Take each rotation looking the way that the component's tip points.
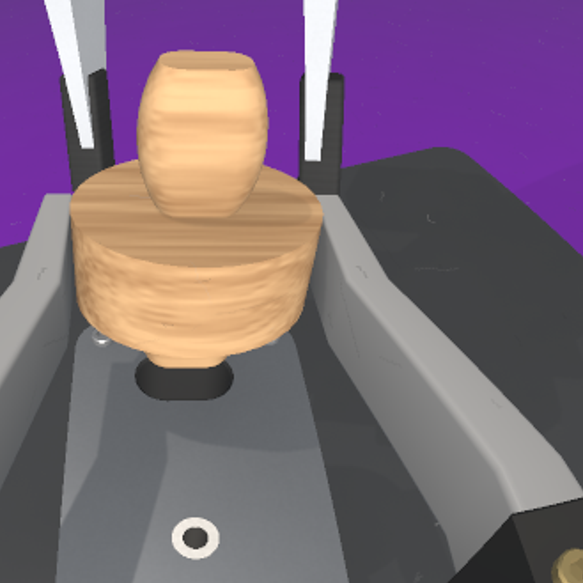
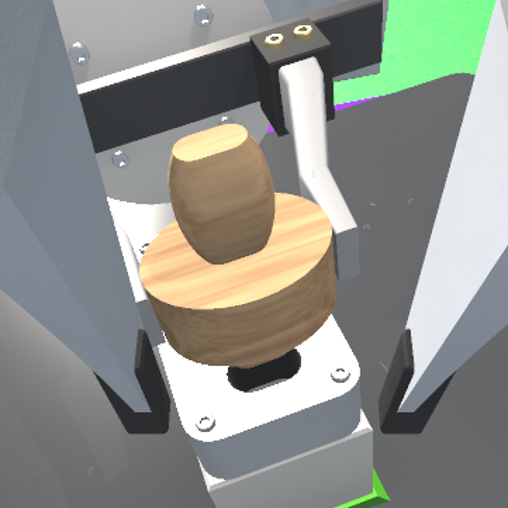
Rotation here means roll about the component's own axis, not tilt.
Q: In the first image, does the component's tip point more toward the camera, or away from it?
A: away
